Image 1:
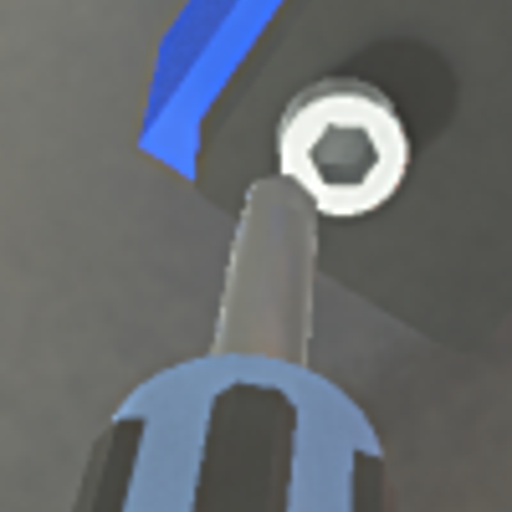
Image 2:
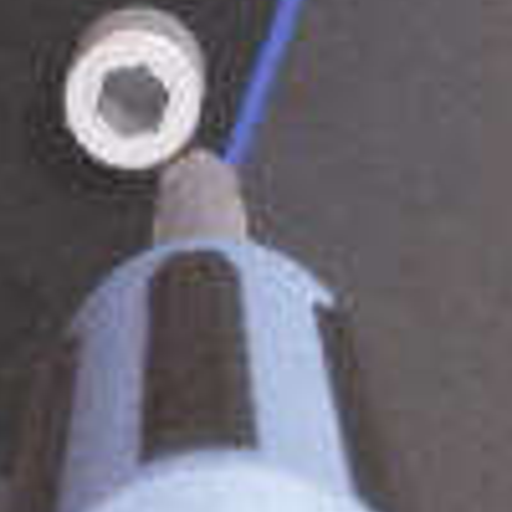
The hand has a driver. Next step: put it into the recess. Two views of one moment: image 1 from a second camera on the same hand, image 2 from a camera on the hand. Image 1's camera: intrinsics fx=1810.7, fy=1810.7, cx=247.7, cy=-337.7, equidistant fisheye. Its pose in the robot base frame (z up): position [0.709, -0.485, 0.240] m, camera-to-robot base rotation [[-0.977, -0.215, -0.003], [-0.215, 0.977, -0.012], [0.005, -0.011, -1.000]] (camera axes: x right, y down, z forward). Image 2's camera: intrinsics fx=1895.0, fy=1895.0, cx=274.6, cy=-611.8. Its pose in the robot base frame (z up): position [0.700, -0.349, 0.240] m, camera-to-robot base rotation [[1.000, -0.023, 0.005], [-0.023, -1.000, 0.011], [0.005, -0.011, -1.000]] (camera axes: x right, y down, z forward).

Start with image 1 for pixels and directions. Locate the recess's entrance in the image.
(344, 155)
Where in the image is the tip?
(280, 205)
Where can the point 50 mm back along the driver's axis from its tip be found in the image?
(248, 429)
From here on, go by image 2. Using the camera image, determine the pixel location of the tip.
(198, 190)
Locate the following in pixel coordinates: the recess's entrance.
(132, 101)
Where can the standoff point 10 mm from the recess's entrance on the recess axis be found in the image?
(125, 133)
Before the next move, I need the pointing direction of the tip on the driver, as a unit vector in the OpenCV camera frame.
[-0.05, 0.15, 0.99]
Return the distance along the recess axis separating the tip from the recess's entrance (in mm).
27 mm
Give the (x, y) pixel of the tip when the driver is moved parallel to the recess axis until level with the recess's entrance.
(206, 95)
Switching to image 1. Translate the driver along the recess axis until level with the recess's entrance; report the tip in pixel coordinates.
(276, 145)
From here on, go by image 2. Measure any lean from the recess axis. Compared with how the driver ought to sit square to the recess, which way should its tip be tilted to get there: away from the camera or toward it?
Toward it
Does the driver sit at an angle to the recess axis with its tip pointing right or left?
Left
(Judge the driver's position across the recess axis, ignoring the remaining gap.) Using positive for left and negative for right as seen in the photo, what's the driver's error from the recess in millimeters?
-9 mm
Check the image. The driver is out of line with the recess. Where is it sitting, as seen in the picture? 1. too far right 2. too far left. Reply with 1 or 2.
1
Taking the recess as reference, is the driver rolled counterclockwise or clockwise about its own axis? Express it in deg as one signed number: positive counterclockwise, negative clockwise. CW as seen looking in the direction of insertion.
18
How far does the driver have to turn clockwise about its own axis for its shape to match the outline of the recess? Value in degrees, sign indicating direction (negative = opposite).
18
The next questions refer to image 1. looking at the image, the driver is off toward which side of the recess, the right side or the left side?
the left side
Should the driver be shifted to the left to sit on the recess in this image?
No
